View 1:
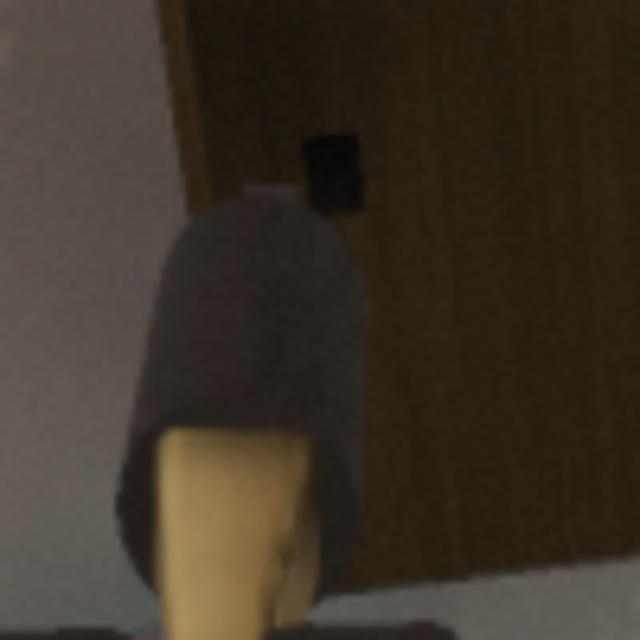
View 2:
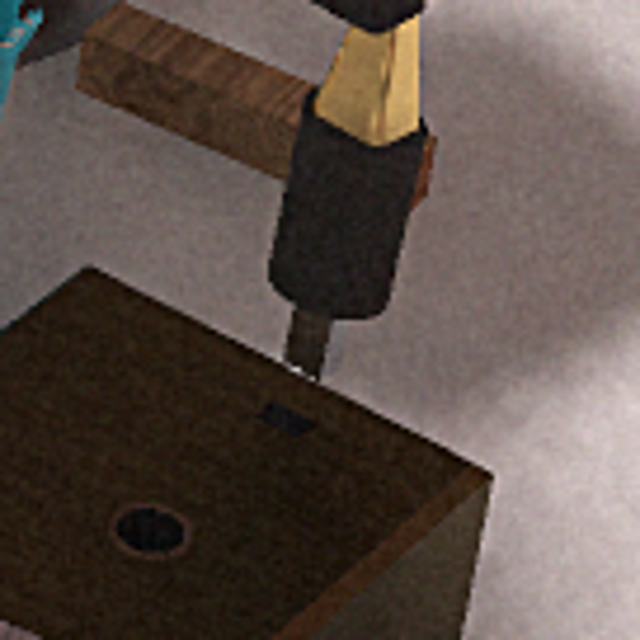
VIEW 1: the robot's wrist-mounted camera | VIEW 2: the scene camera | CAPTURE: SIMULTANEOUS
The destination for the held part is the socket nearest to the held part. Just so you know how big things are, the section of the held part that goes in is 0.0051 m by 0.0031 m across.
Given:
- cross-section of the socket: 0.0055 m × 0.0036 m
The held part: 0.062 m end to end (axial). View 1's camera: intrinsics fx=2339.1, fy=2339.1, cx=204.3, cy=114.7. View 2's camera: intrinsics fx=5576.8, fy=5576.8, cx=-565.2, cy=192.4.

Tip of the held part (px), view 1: [270, 220]
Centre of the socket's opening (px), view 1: [334, 174]
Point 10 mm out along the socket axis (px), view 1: [346, 248]
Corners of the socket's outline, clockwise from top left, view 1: [300, 137], [358, 130], [367, 211], [310, 218]
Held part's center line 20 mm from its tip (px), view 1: [251, 395]
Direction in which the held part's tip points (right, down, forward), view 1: [0.08, -0.41, 0.91]
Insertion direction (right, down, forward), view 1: [-0.02, -0.40, 0.92]
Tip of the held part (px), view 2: [310, 366]
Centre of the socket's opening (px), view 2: [285, 419]
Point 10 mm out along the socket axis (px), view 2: [298, 344]
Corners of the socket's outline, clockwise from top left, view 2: [254, 415], [273, 400], [317, 423], [298, 438]
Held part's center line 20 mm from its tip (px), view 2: [345, 206]
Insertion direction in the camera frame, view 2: [-0.04, 0.80, 0.60]
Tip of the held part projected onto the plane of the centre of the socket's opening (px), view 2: [304, 399]
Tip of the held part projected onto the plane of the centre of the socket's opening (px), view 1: [267, 188]
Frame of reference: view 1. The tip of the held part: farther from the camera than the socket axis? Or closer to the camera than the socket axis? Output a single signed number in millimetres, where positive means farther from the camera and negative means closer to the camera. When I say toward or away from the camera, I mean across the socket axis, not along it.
0.4
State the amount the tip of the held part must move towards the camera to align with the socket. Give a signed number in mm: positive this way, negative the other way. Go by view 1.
0.4
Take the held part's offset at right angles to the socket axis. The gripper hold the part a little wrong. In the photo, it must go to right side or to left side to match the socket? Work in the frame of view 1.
Right side
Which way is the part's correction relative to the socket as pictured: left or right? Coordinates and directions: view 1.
Right
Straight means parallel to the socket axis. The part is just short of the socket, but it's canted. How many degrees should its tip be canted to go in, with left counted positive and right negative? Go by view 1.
+5.5°
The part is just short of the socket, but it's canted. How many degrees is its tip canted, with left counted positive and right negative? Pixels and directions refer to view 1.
-5.5°
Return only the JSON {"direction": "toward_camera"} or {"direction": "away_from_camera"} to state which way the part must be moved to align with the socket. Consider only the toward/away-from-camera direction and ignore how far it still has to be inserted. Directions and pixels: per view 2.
{"direction": "toward_camera"}
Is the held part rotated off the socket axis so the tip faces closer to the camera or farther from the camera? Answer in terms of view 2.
Closer
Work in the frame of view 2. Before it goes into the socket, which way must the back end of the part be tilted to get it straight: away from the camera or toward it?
The back end must be tilted 5.0° toward the camera.
